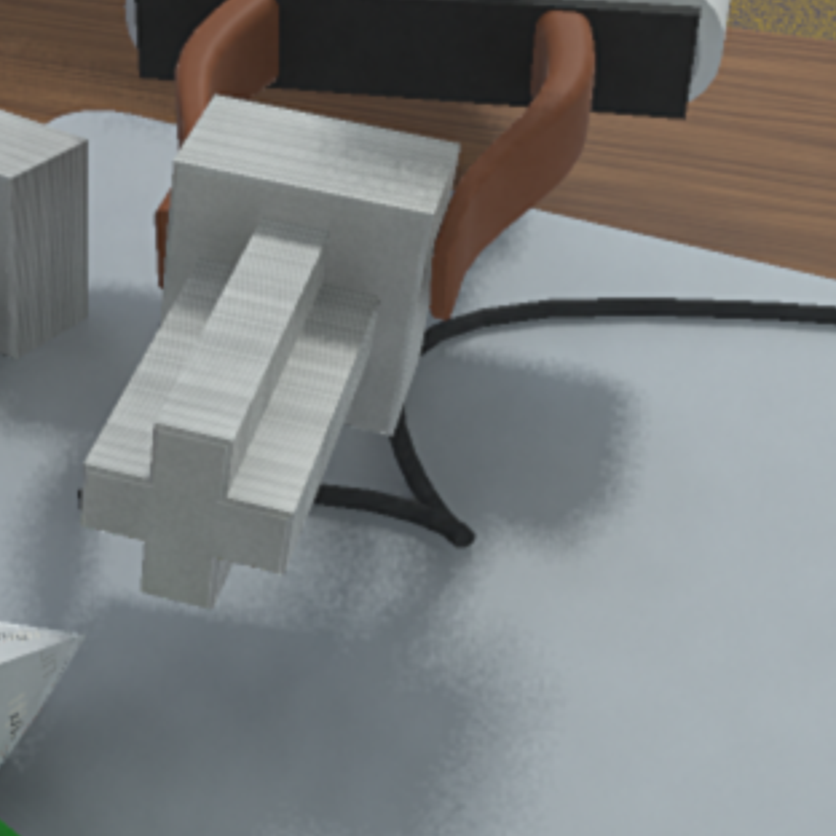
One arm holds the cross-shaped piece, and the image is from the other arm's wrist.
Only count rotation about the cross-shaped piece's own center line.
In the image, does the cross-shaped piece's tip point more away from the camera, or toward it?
Toward
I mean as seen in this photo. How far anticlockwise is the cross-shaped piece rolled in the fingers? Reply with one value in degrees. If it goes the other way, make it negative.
-7
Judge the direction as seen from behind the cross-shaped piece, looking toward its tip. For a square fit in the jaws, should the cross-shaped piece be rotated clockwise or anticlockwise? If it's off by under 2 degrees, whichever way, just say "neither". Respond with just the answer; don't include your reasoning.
Clockwise
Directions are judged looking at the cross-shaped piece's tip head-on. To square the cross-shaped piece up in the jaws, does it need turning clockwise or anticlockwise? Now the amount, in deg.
Anticlockwise, 7 degrees
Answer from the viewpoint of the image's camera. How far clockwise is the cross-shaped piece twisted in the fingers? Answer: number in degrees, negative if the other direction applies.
7
